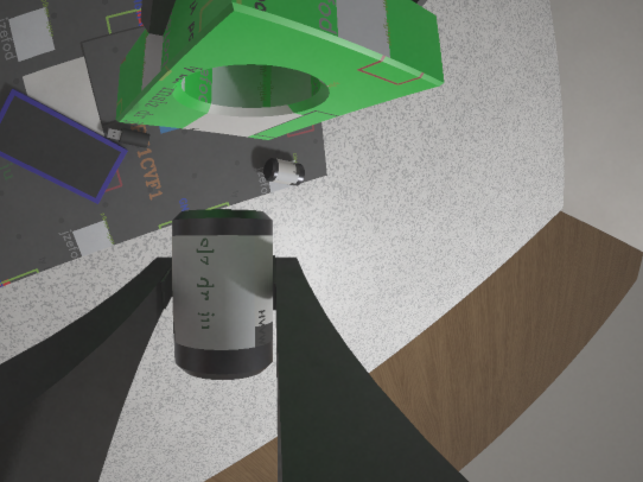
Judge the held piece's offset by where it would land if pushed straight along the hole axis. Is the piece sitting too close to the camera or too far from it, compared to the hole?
Too far
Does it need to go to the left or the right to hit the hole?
right
